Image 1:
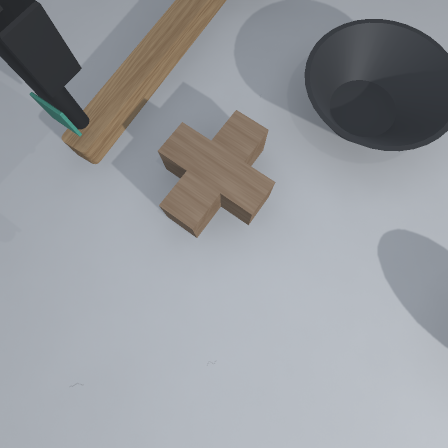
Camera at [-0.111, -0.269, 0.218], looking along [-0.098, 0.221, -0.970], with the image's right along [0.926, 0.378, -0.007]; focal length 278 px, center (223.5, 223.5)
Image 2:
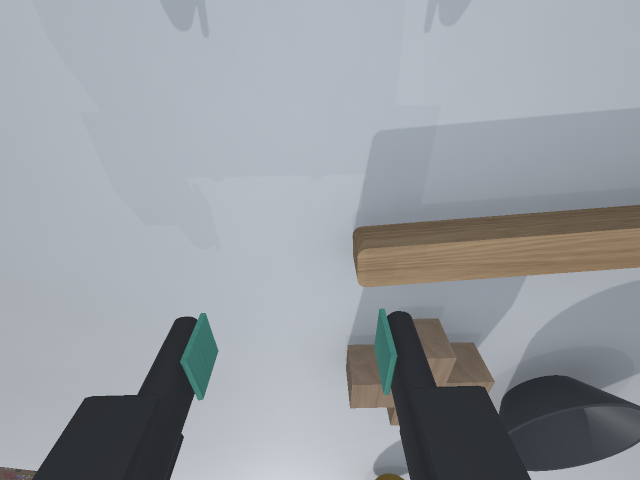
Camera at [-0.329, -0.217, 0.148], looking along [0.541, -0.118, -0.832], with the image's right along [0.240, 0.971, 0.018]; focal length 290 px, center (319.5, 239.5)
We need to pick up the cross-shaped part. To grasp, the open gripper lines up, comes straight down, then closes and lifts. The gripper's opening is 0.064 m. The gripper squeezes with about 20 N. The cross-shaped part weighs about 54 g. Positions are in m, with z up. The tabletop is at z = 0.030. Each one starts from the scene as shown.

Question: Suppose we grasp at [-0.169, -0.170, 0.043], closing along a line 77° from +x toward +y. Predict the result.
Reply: A finger hits the cross-shaped part on the way in.

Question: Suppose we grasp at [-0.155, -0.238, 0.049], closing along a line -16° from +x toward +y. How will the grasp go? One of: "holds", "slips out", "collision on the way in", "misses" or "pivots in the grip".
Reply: holds

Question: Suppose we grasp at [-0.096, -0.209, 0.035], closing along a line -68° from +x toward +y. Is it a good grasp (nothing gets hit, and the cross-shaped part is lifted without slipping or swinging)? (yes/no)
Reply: no
